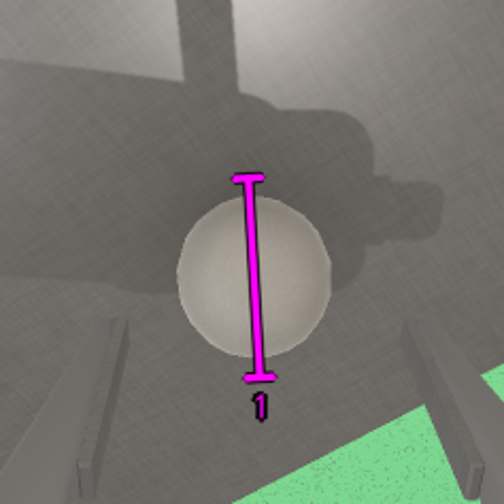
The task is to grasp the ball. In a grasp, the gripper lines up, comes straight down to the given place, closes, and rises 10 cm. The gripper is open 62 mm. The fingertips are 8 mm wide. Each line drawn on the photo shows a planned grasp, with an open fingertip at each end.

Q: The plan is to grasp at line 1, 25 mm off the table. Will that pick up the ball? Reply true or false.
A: true
